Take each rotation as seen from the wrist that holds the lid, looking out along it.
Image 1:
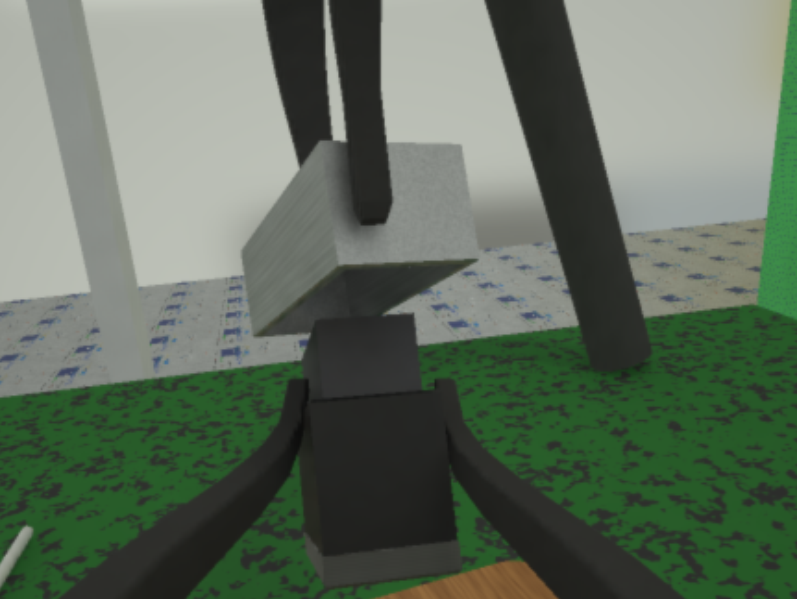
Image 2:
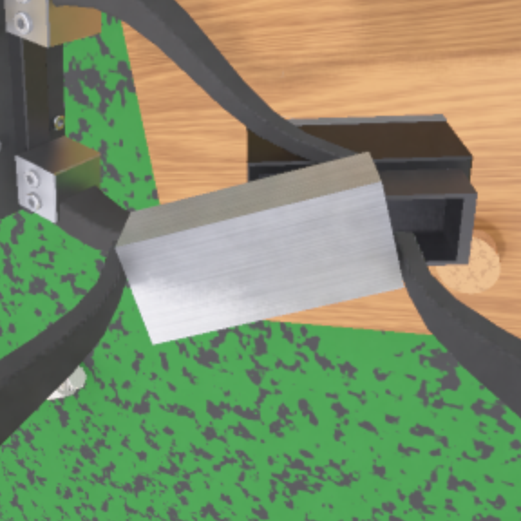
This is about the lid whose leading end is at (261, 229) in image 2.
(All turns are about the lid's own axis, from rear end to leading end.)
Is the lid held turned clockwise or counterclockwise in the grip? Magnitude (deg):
13.7 degrees counterclockwise
